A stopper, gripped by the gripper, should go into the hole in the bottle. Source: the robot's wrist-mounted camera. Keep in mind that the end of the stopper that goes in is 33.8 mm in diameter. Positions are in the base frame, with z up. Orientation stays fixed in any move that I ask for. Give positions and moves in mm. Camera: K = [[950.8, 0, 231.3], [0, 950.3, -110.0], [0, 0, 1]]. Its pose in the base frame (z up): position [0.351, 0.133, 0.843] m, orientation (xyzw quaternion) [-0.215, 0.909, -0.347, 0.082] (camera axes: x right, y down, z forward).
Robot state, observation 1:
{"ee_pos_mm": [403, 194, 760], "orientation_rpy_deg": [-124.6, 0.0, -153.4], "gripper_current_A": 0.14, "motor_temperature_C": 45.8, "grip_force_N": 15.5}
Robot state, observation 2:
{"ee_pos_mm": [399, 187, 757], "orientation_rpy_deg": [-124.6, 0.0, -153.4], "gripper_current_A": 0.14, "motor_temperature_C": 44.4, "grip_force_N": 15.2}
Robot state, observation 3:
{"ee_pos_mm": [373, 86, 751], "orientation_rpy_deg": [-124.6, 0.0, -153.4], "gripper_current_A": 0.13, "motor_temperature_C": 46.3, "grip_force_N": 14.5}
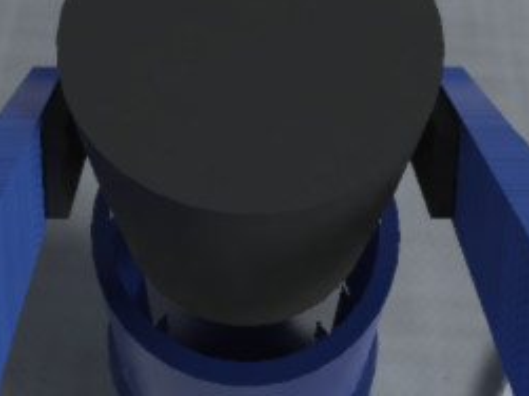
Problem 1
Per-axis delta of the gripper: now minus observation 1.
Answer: [-30, -108, -9]

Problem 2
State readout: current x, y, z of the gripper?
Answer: [373, 86, 751]

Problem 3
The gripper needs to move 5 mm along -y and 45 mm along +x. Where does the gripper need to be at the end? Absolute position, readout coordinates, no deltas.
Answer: [418, 81, 751]
